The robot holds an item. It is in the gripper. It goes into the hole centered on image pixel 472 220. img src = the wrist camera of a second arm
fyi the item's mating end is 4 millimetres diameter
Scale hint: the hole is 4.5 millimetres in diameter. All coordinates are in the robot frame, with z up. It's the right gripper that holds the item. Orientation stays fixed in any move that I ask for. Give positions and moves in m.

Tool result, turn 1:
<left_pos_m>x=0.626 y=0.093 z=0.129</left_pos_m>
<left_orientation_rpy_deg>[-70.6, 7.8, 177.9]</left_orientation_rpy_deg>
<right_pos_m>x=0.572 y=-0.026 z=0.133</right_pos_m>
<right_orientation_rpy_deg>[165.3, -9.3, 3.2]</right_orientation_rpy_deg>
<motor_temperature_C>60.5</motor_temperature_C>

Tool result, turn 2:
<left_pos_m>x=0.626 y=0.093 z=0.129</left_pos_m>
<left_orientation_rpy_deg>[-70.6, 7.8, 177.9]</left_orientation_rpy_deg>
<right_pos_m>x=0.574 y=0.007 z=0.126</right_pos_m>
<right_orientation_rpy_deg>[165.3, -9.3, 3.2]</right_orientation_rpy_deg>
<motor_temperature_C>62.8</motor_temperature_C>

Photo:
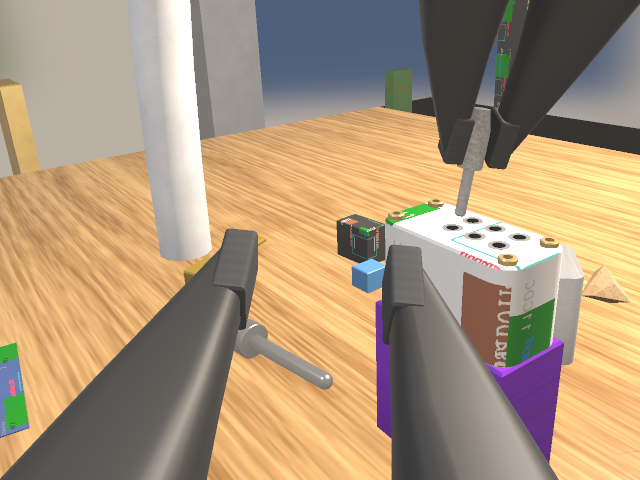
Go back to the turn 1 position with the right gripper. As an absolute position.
x=0.572 y=-0.026 z=0.133
